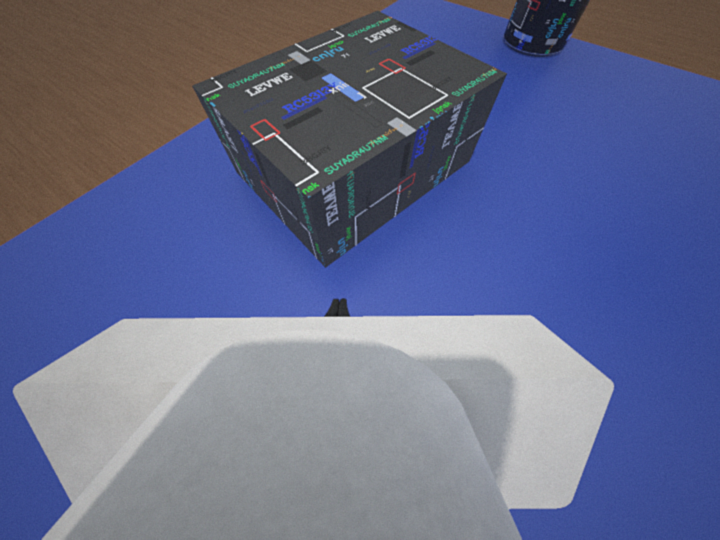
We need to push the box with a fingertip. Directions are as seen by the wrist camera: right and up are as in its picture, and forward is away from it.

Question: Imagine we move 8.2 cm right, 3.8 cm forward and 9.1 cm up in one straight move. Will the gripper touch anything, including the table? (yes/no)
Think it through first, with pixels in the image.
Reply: Path of the gripper's tip: [339, 305] to [472, 155]
Height above the table: 4.3 cm to 5.2 cm
Nothing is in the way.
Answer: no
